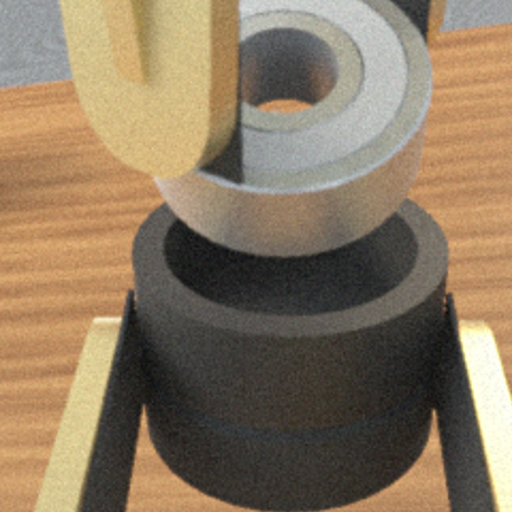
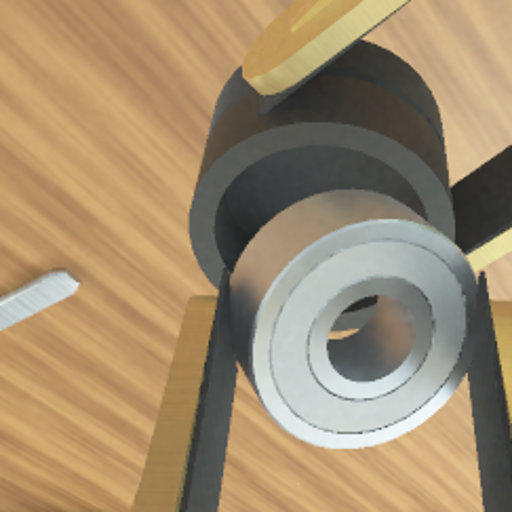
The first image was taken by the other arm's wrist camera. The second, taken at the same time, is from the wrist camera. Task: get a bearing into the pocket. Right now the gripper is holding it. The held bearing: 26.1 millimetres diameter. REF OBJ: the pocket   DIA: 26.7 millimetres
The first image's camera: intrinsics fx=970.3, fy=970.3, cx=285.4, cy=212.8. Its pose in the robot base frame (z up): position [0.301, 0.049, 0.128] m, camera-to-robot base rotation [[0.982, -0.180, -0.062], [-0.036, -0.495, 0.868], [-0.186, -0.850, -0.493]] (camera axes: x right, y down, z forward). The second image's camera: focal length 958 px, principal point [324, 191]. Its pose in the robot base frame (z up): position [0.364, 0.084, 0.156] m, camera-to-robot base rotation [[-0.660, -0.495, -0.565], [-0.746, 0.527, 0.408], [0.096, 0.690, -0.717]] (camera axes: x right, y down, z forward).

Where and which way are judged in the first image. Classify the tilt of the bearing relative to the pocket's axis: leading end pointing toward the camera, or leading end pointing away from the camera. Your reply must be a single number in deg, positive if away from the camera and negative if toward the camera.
27
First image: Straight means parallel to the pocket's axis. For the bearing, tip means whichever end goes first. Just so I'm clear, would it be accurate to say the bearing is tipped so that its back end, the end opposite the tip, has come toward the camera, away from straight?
Yes
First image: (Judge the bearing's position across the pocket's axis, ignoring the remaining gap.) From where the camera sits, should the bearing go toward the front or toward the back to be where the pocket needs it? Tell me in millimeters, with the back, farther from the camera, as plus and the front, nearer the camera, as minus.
+2.5 mm
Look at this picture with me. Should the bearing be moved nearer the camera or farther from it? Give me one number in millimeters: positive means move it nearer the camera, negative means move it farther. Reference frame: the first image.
-2.5 mm
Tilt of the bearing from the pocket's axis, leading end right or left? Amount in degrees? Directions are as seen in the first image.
Right, 1°
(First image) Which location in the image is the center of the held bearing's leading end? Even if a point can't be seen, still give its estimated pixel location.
[285, 139]
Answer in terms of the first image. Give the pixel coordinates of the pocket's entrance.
[290, 241]
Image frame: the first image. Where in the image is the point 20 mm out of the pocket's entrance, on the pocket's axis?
[291, 61]
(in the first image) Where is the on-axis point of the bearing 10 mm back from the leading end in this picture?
[282, 69]
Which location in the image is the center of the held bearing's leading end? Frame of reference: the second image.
[337, 299]
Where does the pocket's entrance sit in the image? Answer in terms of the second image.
[321, 235]
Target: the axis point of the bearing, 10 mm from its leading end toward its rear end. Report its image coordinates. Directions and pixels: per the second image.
[371, 338]
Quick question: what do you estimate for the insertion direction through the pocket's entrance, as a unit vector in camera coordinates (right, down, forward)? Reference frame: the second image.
[0.03, -0.58, 0.81]
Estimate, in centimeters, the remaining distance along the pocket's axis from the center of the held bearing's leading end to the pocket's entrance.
1.30 cm
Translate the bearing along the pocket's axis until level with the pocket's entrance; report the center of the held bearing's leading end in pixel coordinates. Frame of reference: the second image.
[340, 228]
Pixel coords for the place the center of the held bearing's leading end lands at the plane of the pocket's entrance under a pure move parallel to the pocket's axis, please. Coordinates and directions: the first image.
[284, 254]
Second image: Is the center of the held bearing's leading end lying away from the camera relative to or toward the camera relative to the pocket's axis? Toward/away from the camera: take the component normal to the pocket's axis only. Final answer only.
Toward
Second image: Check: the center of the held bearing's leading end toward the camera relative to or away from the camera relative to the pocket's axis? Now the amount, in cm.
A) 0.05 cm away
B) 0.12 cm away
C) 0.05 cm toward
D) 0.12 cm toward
D
